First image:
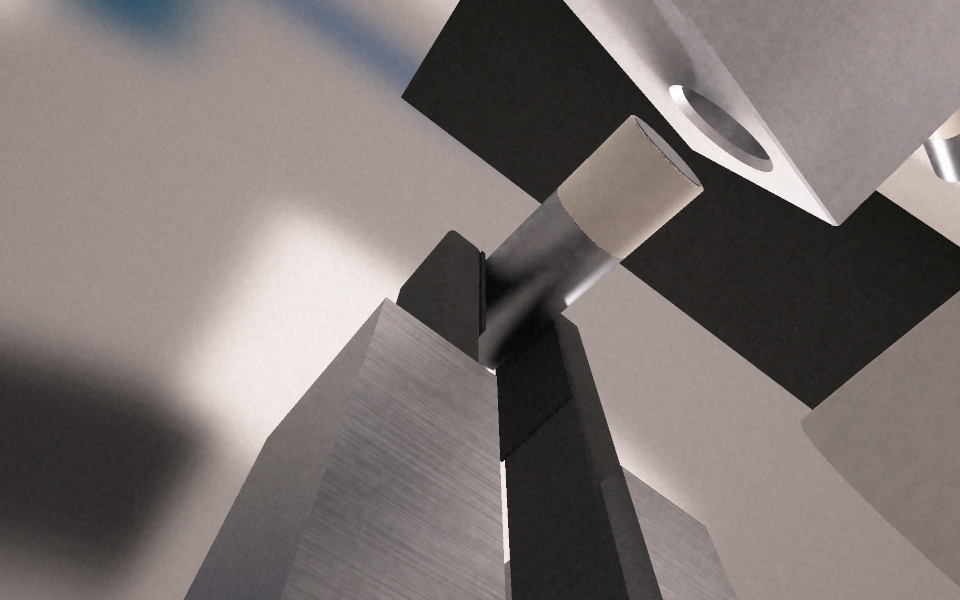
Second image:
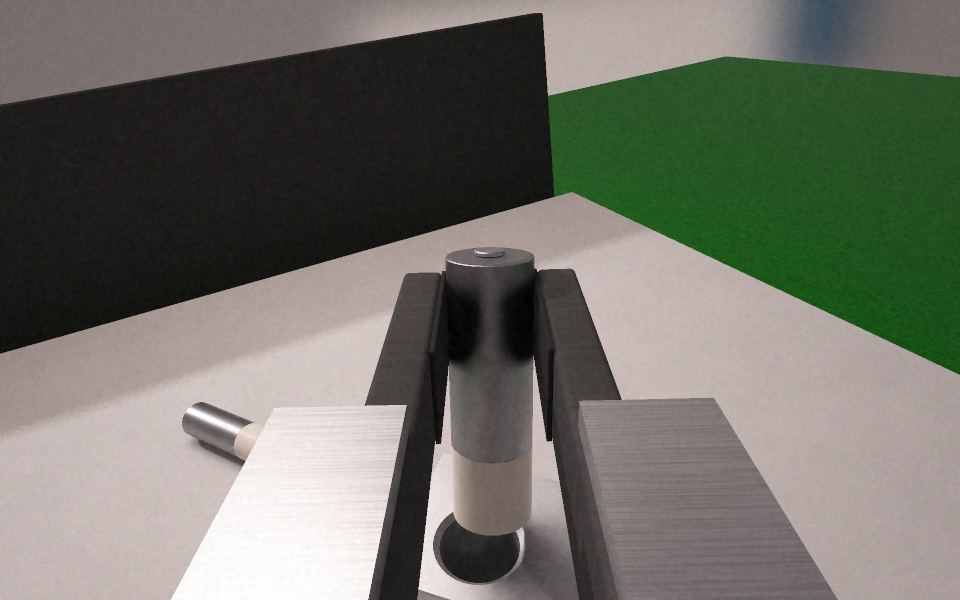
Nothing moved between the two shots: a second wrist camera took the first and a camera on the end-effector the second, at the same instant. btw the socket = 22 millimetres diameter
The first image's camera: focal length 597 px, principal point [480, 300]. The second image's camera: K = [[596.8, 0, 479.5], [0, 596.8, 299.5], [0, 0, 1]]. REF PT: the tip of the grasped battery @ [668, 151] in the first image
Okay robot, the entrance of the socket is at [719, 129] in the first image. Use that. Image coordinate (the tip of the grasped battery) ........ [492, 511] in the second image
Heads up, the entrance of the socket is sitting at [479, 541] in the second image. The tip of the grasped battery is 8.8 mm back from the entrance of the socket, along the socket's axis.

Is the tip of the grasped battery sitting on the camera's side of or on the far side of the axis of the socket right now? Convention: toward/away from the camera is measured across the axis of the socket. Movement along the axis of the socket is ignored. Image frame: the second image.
Far side
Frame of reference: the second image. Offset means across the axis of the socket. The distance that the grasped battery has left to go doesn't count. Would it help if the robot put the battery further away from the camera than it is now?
No
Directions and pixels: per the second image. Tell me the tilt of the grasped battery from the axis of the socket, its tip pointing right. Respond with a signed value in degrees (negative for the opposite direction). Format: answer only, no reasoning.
-1
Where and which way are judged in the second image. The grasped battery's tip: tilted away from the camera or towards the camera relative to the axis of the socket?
Towards
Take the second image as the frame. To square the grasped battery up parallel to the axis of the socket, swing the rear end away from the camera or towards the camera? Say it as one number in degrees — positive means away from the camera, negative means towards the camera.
-15
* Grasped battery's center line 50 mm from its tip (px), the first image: [503, 303]
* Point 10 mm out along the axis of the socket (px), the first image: [682, 169]
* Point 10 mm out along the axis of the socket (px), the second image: [478, 517]
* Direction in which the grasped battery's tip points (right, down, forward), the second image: [0.02, 0.96, 0.28]
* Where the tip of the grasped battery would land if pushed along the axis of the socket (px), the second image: [493, 532]
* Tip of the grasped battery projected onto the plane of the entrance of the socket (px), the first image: [700, 115]
